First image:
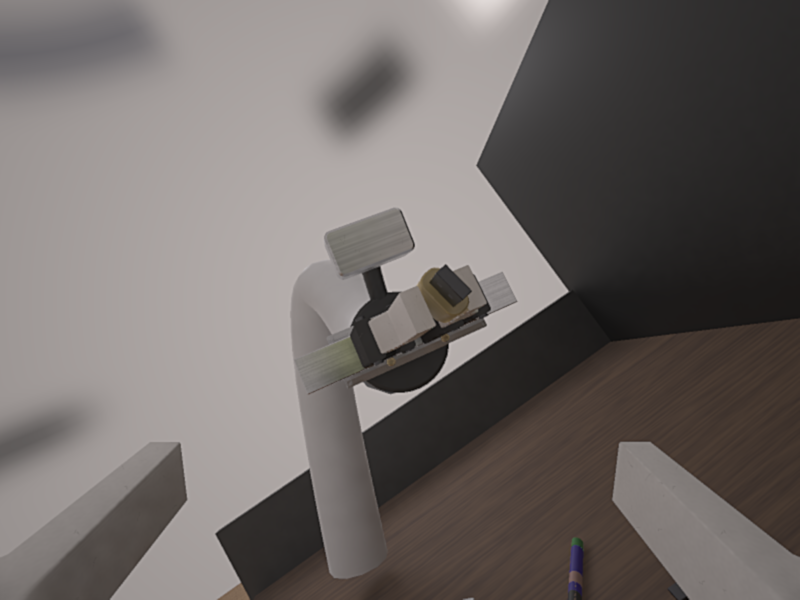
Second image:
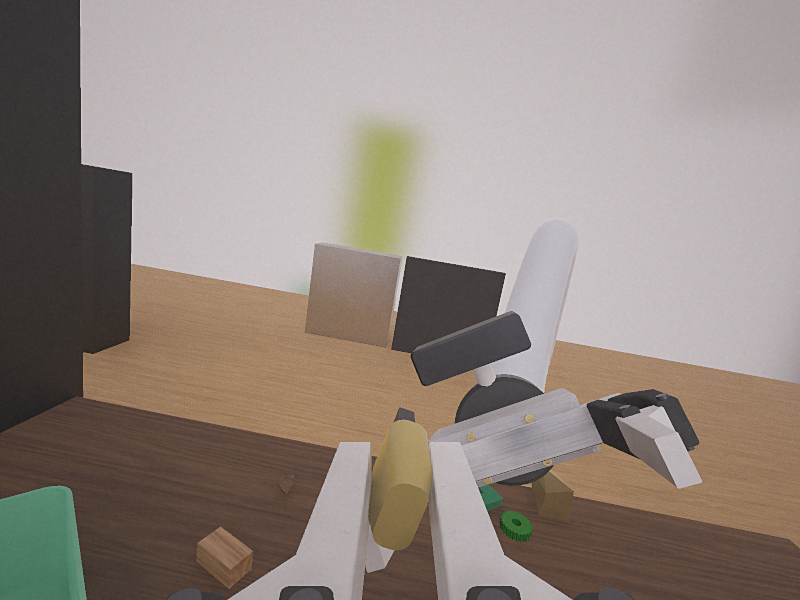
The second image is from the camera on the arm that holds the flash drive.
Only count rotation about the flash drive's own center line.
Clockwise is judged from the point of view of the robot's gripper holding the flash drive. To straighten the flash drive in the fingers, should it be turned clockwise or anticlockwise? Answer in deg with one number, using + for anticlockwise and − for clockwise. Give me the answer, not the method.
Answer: 20
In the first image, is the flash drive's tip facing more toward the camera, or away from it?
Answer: toward
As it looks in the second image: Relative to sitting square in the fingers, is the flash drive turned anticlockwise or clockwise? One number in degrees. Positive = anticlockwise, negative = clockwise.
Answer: -20
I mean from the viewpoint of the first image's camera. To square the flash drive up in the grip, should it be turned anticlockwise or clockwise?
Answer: clockwise
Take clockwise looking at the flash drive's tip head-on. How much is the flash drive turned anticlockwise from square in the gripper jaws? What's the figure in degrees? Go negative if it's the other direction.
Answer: 20
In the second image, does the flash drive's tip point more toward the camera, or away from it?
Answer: away
